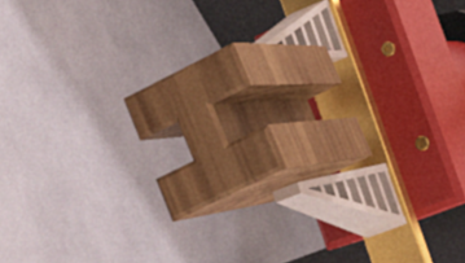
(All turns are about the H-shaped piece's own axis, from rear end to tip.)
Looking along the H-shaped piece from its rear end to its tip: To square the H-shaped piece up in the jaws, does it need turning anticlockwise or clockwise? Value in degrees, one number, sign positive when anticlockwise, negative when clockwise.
+4.0
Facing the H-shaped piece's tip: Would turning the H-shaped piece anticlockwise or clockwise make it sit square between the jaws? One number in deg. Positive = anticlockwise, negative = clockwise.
-4.0
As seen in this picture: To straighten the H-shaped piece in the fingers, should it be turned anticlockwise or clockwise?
Clockwise
